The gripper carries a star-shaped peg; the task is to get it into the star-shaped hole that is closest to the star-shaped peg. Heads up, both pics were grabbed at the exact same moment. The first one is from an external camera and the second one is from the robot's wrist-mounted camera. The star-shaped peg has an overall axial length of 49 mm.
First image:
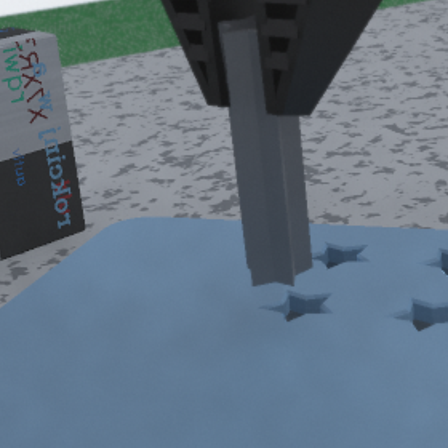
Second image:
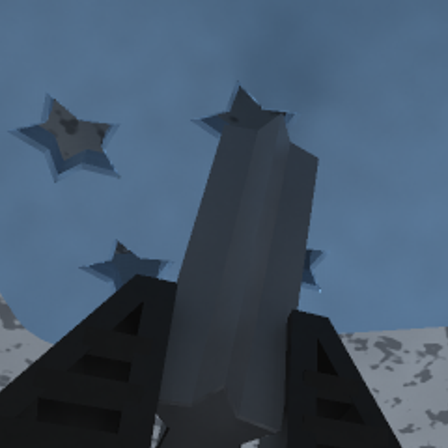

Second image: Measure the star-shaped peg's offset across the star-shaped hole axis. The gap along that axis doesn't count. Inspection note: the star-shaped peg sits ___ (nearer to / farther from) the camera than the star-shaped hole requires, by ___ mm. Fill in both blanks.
Nearer to, 2 mm
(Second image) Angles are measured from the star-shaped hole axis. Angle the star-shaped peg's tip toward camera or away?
toward
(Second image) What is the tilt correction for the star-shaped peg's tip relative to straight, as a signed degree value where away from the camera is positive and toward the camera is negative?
-4°
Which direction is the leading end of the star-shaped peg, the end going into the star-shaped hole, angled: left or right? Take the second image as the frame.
right
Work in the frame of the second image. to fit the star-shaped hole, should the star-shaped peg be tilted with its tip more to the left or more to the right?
left
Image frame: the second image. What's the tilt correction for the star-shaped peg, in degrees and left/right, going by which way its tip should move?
2° left
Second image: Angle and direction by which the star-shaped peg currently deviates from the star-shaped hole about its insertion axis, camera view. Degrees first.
27° clockwise
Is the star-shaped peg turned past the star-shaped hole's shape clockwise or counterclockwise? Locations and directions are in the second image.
clockwise
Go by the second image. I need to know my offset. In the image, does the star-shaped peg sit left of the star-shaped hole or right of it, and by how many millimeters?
Right of it, 3 mm
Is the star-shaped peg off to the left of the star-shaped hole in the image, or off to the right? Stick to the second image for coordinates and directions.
It's off to the right.
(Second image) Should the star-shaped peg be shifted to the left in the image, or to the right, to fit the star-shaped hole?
It should be shifted to the left.
